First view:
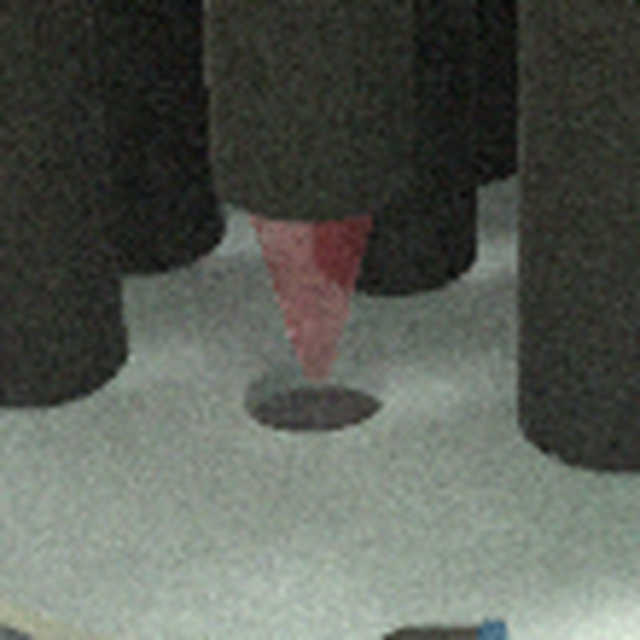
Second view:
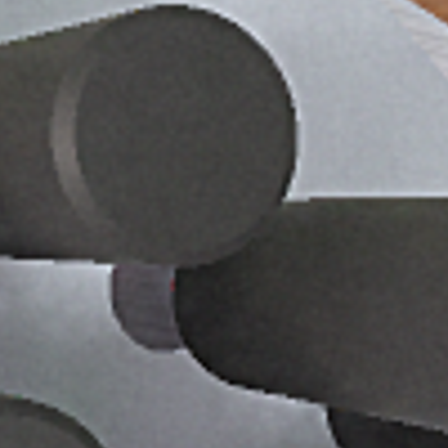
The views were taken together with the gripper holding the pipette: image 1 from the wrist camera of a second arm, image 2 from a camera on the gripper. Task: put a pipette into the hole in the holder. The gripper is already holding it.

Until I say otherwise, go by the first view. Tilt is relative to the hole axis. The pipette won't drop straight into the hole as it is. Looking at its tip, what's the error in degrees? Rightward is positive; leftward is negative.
-2°
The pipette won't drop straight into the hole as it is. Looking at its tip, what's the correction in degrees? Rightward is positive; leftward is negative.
+2°
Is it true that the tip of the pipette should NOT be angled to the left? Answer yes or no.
yes
